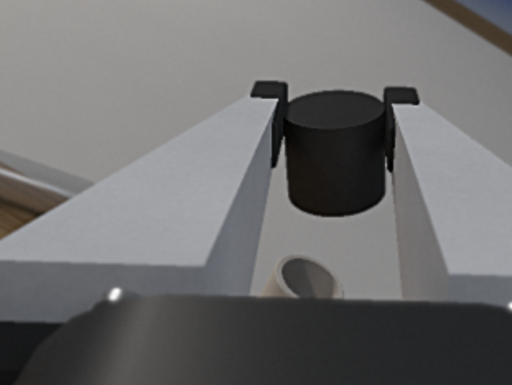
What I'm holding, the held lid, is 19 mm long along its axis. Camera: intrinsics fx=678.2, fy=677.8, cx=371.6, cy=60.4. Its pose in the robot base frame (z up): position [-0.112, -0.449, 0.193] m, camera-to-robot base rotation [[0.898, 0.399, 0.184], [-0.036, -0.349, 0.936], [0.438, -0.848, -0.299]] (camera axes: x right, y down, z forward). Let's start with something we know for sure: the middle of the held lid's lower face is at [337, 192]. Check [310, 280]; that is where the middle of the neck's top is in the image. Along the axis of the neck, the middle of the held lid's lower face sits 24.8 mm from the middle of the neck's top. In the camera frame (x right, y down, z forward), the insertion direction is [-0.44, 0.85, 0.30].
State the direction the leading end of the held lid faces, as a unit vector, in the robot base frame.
[0.46, -0.04, -0.89]
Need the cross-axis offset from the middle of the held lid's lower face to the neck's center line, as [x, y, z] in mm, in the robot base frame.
[4.9, 3.1, 0.0]
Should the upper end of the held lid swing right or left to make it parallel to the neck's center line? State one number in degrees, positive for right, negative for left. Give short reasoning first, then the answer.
Leading end at [337, 192]
10 mm back along its center line: [335, 148]
If it were straight, that would be at [358, 153]
The difference has a component of 22.4 px left
At about 4.95 px/mm, that's 22.4 / 4.95 = 4.5 mm
Its upper end leans asin(4.5 / 10) = 27° that way, so its leading end points right
Final answer: 27
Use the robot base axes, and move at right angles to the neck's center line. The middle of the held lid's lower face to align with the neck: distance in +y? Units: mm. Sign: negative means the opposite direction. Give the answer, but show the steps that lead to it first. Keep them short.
Move right ≈ 4.0 mm, along [0.97, -0.25, 0.00]
Move away from the camera ≈ 4.2 mm, along [0.25, 0.97, 0.00]
y: 4.0 × -0.25 + 4.2 × 0.97 = 3.1 mm
Final answer: 3.1
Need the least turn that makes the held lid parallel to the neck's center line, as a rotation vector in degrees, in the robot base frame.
[2, 27, 0]
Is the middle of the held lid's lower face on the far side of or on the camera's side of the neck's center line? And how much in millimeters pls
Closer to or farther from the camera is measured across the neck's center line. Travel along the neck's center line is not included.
camera's side, 4.2 mm
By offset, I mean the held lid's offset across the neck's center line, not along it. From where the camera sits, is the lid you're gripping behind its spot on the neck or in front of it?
In front
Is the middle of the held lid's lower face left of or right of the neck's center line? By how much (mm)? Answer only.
left, 4.0 mm
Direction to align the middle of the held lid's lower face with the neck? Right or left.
right
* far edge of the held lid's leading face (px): [348, 169]
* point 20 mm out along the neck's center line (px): [348, 210]
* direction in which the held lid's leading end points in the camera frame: [0.02, 0.95, 0.31]
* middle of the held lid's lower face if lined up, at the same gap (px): [358, 192]
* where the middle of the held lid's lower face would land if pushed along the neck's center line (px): [289, 282]
